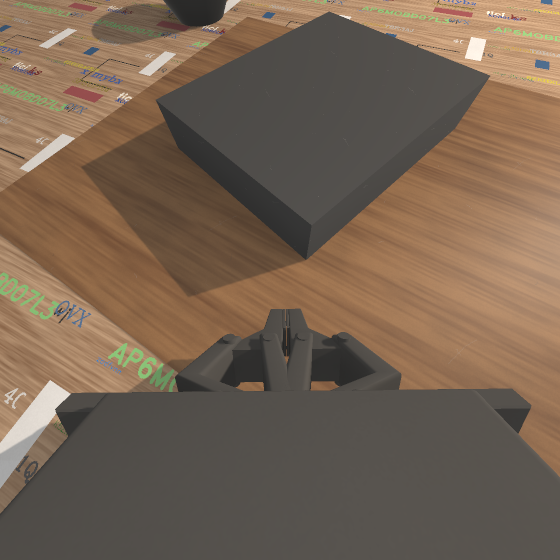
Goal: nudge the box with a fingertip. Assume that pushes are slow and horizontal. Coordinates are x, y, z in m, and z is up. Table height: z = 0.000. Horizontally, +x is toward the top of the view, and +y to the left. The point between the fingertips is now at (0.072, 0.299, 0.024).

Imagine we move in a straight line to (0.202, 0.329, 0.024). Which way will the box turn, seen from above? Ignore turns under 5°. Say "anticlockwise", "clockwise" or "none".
clockwise

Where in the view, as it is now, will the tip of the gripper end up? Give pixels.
(242, 146)

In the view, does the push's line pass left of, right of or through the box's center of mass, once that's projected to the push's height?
Left of it

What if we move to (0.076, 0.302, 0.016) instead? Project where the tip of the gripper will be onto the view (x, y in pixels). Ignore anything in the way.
(280, 318)

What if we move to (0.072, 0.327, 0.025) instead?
(230, 322)

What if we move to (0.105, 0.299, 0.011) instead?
(285, 274)

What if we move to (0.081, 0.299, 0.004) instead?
(285, 315)

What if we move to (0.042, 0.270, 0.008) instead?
(343, 386)
